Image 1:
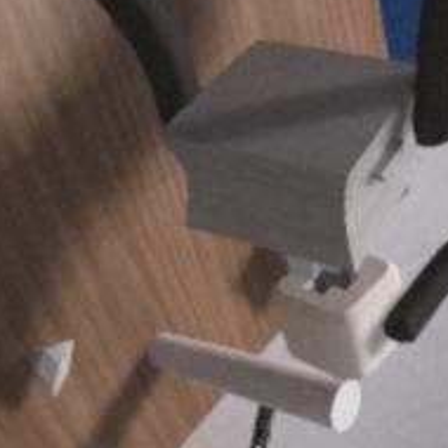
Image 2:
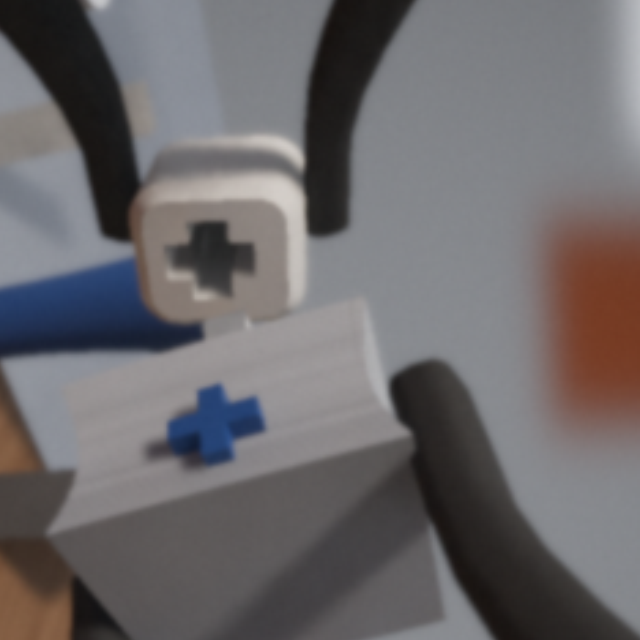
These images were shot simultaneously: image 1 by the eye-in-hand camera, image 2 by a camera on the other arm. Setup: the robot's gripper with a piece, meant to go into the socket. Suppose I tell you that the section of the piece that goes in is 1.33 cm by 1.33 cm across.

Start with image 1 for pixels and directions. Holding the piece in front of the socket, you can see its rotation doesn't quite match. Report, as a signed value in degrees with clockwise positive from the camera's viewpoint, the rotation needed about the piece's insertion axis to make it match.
+13 degrees
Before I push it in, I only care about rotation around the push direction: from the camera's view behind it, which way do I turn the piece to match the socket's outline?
Clockwise
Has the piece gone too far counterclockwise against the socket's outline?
Yes
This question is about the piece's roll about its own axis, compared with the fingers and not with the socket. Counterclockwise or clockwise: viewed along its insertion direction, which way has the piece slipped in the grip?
It has slipped clockwise in the grip.
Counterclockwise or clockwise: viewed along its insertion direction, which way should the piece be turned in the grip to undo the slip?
It should be turned counterclockwise in the grip.
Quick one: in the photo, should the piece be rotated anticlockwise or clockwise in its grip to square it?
It should be rotated anticlockwise in its grip.
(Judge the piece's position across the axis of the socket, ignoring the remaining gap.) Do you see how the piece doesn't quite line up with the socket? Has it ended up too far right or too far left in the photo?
It's ended up too far left.
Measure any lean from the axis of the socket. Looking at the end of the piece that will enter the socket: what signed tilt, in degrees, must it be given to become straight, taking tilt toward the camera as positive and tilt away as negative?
9°
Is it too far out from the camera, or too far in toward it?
Too far in toward the camera, 9 mm.
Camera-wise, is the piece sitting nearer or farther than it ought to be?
nearer
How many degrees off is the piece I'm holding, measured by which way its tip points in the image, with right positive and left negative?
-4°
